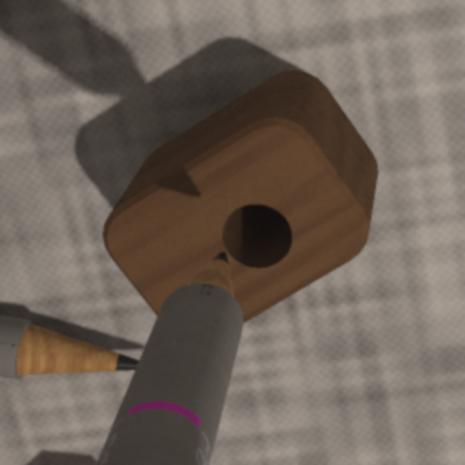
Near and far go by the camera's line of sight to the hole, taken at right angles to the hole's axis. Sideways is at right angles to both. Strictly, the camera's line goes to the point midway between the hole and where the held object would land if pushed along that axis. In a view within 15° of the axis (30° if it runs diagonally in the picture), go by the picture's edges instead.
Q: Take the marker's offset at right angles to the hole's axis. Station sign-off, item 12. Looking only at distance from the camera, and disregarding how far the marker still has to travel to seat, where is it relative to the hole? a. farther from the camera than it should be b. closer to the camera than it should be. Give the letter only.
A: b
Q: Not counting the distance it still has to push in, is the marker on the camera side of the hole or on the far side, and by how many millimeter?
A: On the camera side, 3.2 mm.
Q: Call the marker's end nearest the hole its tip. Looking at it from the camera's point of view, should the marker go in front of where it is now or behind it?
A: behind
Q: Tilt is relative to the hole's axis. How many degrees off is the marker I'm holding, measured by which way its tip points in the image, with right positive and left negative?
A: -2°
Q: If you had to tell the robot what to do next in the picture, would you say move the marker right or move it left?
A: I'd say move it right.
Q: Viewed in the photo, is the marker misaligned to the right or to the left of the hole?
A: Left
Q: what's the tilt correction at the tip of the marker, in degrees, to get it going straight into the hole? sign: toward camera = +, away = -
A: +5°
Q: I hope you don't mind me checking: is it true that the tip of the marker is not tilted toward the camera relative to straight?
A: Yes
